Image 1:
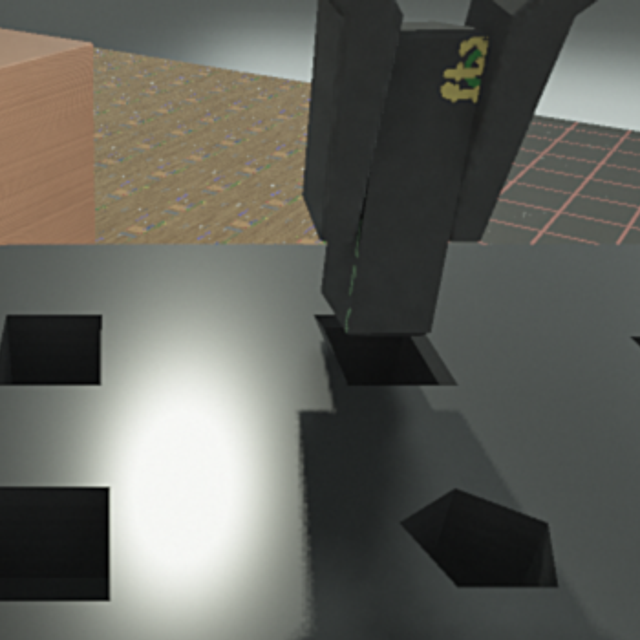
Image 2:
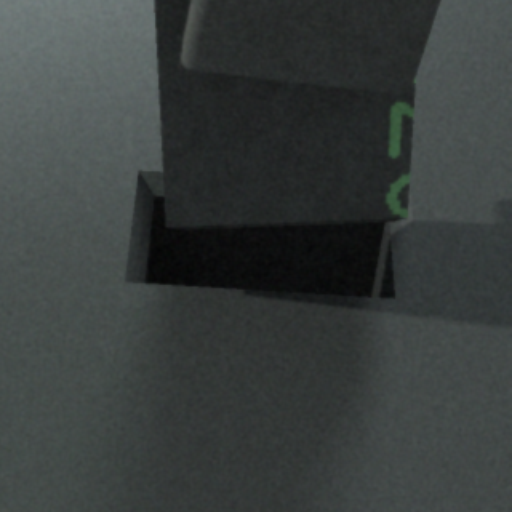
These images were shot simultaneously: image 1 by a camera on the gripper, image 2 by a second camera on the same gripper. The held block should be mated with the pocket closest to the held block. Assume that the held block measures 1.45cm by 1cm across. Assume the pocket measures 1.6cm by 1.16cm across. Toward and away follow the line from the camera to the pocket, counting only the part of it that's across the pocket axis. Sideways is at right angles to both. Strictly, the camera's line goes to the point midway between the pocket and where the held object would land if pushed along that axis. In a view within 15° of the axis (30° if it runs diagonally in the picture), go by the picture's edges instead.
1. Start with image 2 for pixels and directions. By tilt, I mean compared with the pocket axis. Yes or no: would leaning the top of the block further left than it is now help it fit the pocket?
no
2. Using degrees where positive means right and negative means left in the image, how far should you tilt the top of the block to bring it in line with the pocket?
6°
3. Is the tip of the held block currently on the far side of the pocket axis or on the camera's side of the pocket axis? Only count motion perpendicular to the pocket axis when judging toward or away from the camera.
Camera's side
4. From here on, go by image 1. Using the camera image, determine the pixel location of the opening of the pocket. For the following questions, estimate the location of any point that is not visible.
(380, 347)
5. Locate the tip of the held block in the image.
(371, 316)
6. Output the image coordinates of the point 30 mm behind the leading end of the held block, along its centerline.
(411, 59)
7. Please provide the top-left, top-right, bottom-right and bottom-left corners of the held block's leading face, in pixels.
(326, 299), (389, 298), (421, 336), (351, 336)
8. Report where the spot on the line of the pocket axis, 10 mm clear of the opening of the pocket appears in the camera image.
(396, 277)
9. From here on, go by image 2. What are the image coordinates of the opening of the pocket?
(270, 231)
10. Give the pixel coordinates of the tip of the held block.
(284, 189)
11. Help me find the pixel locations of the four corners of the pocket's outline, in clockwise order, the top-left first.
(155, 180), (390, 191), (399, 287), (145, 272)
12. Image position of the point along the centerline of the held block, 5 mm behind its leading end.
(284, 122)
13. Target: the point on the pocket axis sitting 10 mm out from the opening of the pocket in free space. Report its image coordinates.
(288, 100)
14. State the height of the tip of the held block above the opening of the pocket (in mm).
5 mm
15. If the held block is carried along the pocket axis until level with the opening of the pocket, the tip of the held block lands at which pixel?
(275, 249)
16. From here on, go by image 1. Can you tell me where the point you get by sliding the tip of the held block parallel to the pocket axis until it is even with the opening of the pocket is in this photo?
(364, 348)
